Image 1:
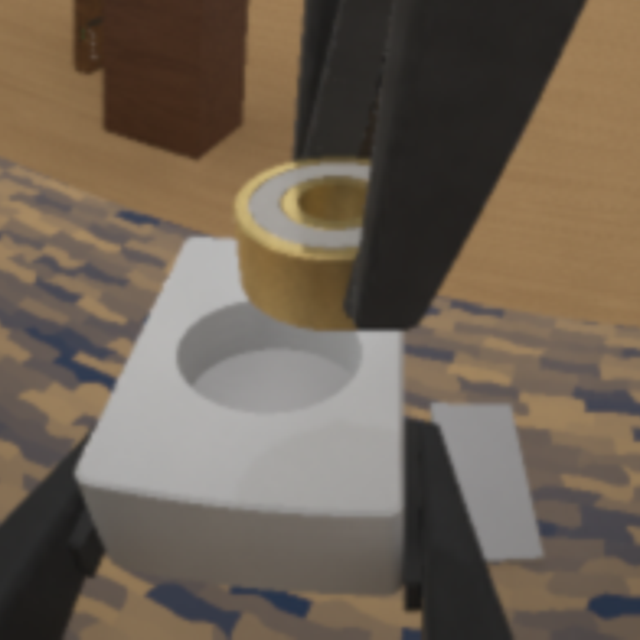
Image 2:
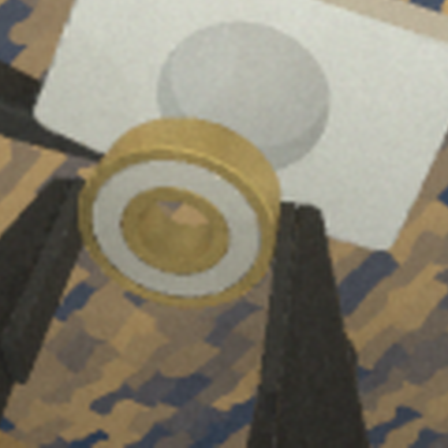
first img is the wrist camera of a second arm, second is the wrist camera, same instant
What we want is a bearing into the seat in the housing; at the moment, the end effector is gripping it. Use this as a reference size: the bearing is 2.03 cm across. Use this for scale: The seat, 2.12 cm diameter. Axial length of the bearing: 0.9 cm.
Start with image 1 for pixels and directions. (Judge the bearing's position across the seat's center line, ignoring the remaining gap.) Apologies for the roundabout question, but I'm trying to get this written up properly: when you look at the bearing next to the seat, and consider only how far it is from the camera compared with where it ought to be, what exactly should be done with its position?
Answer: Move it farther from the camera

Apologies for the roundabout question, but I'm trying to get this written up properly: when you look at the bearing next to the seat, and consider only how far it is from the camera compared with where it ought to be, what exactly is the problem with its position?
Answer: It's too close to the camera

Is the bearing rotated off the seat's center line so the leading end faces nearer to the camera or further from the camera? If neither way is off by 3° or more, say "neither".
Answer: neither

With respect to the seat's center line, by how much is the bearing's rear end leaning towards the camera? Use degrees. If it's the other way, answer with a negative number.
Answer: 0

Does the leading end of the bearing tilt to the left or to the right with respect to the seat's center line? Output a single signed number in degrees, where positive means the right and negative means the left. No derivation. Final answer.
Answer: 0
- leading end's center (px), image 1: (338, 271)
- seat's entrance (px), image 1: (268, 351)
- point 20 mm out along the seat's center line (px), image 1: (254, 208)
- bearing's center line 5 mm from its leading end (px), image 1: (337, 232)
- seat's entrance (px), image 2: (242, 100)
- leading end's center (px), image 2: (189, 196)
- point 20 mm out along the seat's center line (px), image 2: (220, 166)
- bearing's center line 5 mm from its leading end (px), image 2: (181, 216)
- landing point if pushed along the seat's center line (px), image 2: (207, 150)
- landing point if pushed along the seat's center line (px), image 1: (343, 364)

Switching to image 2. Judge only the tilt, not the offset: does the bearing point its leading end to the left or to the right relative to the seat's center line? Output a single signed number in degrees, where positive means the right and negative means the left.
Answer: 0
